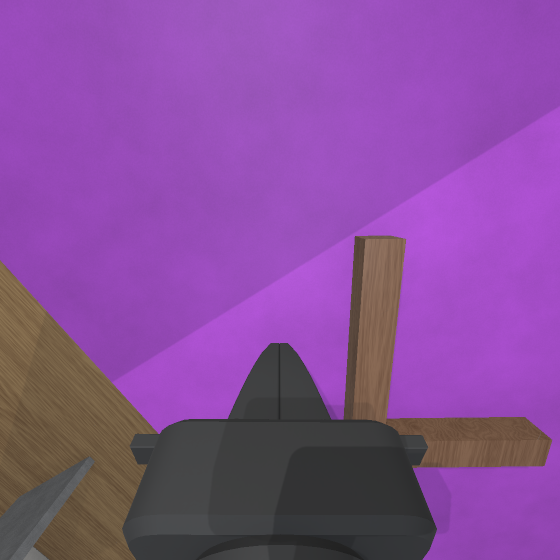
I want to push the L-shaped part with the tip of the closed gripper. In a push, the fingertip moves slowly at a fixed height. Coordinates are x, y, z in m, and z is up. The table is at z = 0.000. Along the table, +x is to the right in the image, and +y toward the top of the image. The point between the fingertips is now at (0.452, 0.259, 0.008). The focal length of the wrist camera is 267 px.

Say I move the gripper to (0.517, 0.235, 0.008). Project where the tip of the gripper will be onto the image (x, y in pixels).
(376, 379)

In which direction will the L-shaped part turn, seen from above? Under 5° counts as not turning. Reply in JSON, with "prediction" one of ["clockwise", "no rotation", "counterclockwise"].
{"prediction": "no rotation"}

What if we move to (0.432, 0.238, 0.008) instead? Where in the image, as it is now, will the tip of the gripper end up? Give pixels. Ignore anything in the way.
(249, 376)

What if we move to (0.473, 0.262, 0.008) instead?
(312, 343)
